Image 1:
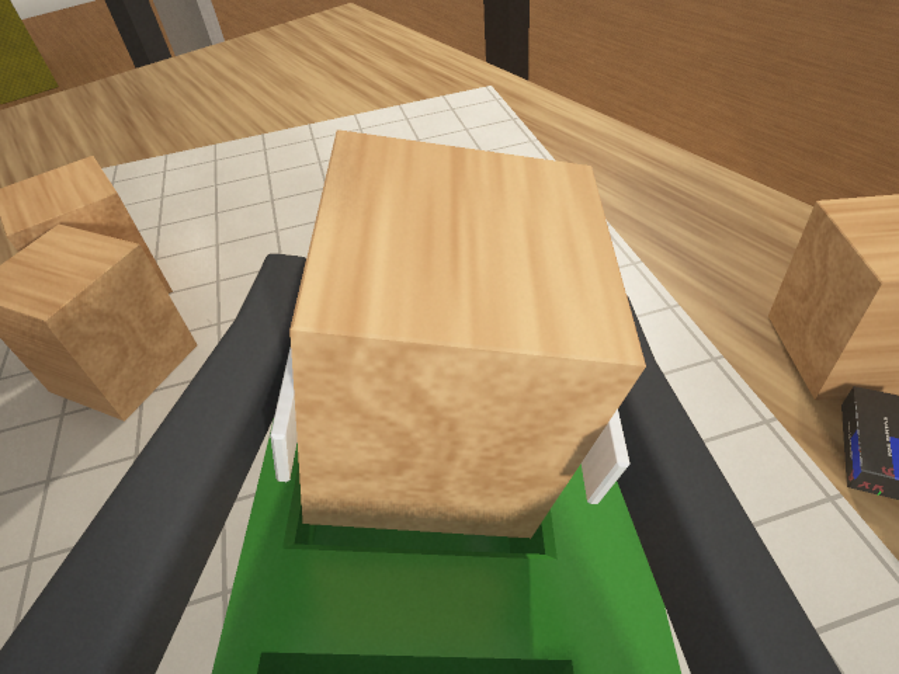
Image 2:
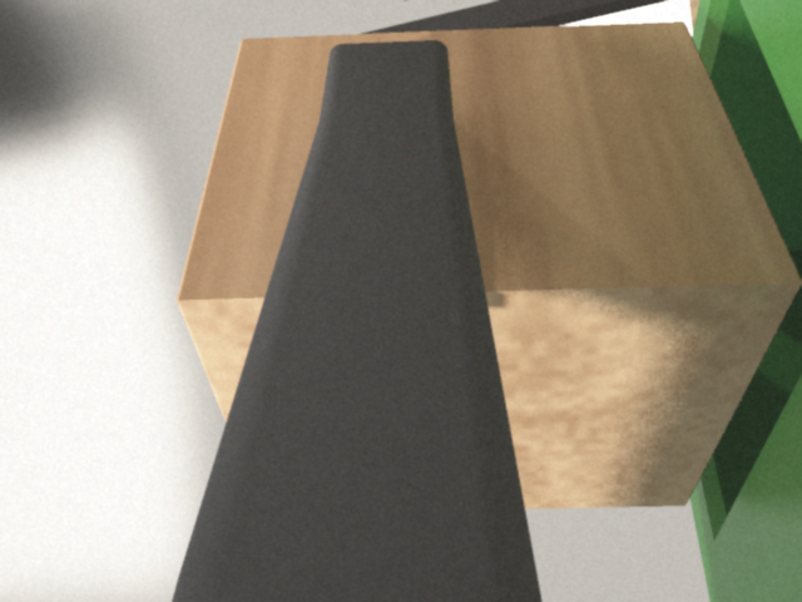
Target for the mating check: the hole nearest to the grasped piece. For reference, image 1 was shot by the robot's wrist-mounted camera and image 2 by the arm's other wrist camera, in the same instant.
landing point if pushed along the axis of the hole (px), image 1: (421, 442)
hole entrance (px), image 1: (425, 438)
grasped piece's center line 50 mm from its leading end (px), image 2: (341, 279)

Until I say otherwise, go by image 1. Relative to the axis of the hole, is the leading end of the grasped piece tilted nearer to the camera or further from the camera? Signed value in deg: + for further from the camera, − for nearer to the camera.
3

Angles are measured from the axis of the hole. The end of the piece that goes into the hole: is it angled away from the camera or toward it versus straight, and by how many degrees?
Away from the camera, 3°
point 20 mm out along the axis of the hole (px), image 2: (575, 259)
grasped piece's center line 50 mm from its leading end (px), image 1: (457, 288)
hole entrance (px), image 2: (717, 257)
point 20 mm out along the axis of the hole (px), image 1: (432, 388)
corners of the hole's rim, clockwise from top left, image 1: (328, 349), (523, 363), (547, 550), (293, 539)
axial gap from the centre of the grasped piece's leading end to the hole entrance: 4.2 mm
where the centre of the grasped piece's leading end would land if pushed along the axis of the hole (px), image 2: (717, 268)
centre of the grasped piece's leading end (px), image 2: (687, 269)
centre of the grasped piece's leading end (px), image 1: (422, 433)

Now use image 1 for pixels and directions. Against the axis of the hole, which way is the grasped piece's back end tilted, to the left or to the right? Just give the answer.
right

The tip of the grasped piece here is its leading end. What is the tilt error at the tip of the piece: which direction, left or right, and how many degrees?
Left, 3°

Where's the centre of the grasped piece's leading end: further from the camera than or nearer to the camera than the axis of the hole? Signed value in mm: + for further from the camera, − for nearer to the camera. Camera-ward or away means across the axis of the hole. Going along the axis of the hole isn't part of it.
-1.4

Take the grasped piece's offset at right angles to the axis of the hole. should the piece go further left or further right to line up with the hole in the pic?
further right

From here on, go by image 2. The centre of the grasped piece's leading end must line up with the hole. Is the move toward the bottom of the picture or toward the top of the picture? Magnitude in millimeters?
up, 1.6 mm

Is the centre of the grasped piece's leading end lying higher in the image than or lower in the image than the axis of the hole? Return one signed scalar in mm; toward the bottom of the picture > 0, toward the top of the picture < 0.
1.6
